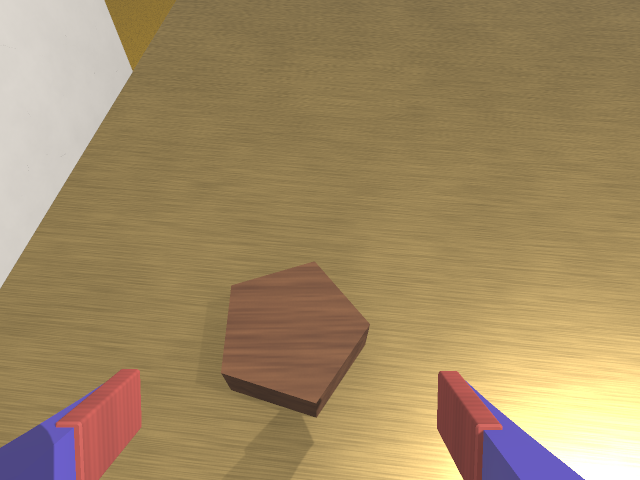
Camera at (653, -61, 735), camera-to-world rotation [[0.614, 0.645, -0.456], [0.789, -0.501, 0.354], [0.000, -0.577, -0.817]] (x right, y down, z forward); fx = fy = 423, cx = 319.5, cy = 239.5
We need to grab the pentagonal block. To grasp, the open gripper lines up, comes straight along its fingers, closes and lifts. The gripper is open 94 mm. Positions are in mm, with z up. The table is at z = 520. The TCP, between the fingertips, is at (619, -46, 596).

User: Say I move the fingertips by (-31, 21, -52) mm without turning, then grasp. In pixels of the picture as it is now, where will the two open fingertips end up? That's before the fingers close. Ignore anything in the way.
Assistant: (194, 345) and (394, 346)

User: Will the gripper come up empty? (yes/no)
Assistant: yes
